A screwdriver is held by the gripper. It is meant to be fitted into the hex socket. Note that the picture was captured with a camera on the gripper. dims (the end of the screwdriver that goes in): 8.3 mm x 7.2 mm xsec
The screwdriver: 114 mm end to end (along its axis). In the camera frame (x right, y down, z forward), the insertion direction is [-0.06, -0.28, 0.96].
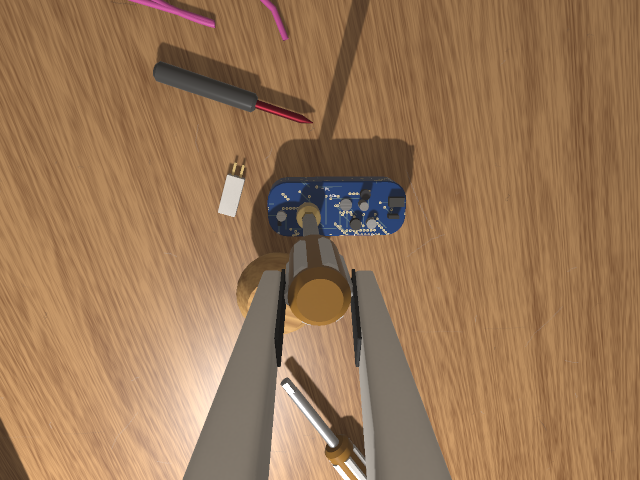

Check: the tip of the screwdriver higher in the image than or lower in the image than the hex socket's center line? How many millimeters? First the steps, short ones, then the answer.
Tip at (309, 219), hex socket at (308, 218)
Gap along the axis ≈ 3.3 mm
Pushed straight in, it lands at (309, 218)
Its miss has a component of 0.1 px down in the image
Scale that way ≈ 1.63 px/mm
Offset = 0.1 / 1.63 = 0.1 mm
Answer: 0.1 mm lower

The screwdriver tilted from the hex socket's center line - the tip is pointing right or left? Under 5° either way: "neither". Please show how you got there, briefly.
Tip at (309, 219)
50 mm back along its center line: (312, 244)
If it were straight, that would be at (312, 244)
The difference has a component of 0.0 px left
At about 2.1 px/mm, that's 0.0 / 2.1 = 0.0 mm
Its back end leans asin(0.0 / 50) = 0° that way
Answer: neither

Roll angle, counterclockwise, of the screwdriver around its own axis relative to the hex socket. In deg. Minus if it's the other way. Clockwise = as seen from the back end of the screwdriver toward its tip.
0

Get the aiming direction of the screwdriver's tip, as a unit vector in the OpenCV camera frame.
[-0.06, -0.28, 0.96]

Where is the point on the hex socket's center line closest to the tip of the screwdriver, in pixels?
(309, 219)

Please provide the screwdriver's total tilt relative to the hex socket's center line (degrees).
0
